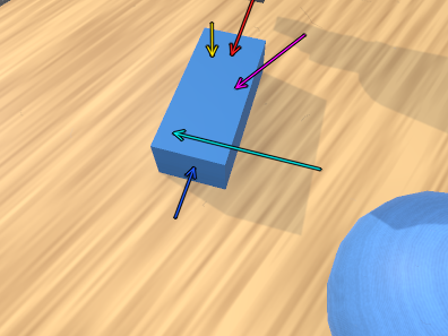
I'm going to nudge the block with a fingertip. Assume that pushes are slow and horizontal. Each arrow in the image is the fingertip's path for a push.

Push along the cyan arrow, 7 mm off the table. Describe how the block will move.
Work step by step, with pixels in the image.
The push goes from (320, 169) to (174, 133).
In the image, it goes mostly left.
The center of mass is at (214, 103). Projected to the push's height, it's at (214, 110).
The push's line passes below the center of mass.
Pushing left, below the center of mass, turns it clockwise.
Answer: It slides, and turns clockwise by about 60° (seen from above).
